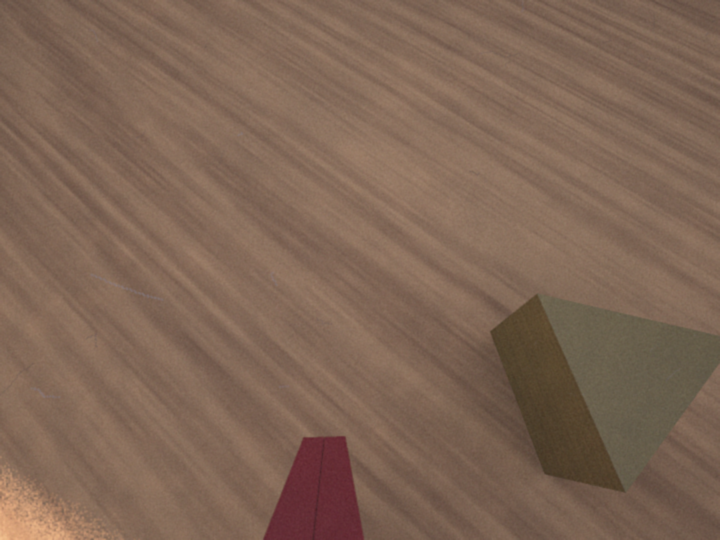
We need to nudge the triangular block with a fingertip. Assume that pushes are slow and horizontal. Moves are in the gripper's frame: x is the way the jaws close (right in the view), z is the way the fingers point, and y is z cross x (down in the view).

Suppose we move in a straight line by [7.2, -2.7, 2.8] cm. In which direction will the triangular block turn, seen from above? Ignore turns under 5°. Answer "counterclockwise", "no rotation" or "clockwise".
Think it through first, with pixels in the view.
The push goes from [326, 452] to [566, 304].
In the view, it goes mostly right.
The center of mass is at [586, 379]. Projected to the push's height, it's at [607, 374].
The push's line passes above the center of mass.
Pushing right, above the center of mass, turns it clockwise.
Answer: clockwise

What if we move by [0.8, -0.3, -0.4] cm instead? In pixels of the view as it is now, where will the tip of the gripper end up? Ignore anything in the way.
[358, 457]

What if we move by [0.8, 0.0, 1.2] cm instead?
[357, 417]

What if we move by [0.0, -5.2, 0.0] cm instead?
[312, 274]

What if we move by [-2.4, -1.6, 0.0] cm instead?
[224, 409]
